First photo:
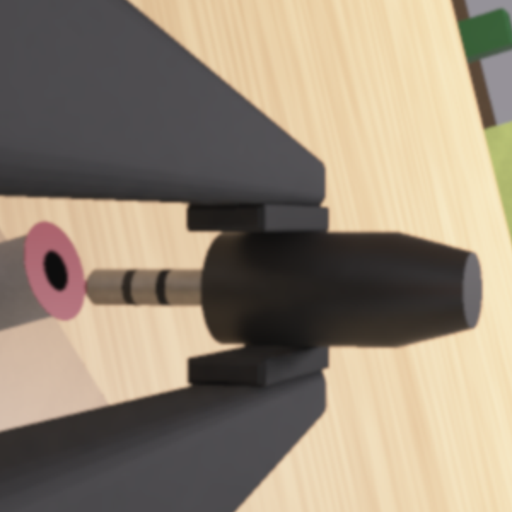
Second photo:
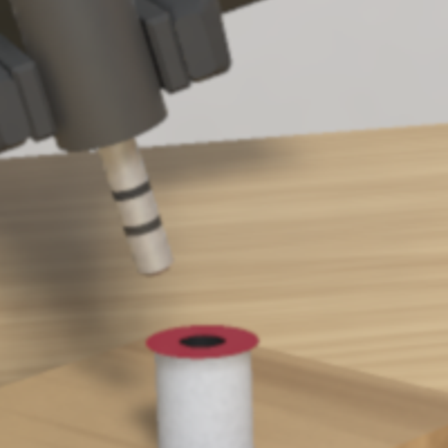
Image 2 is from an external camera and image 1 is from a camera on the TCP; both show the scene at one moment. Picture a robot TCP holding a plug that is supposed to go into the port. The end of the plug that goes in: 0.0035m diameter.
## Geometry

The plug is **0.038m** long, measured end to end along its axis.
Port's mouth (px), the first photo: (55, 270)
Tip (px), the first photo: (91, 286)
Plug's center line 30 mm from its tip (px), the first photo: (390, 289)
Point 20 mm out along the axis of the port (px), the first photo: (234, 218)
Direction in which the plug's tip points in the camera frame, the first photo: [-0.96, 0.01, 0.27]
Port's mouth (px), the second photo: (202, 341)
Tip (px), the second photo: (156, 270)
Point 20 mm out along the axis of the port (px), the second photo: (194, 126)
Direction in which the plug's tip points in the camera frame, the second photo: [0.31, 0.92, 0.23]
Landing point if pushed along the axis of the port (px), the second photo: (159, 332)
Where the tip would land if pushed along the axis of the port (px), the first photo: (39, 301)

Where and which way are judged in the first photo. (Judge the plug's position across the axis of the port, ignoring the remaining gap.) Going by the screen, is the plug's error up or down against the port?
The error is down on the screen.

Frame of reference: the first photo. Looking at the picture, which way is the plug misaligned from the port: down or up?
Down

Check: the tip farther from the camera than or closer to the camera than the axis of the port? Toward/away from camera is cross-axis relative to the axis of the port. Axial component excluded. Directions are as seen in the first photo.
Closer

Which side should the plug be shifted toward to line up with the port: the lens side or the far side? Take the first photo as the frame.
the far side

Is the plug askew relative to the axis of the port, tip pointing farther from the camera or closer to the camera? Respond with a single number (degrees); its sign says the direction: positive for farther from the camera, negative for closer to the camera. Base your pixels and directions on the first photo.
3

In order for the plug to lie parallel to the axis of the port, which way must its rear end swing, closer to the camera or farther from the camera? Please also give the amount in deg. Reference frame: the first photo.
Farther, 3°

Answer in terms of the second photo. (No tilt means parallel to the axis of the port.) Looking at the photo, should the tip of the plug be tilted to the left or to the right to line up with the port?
To the left.

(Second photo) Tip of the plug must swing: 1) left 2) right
1
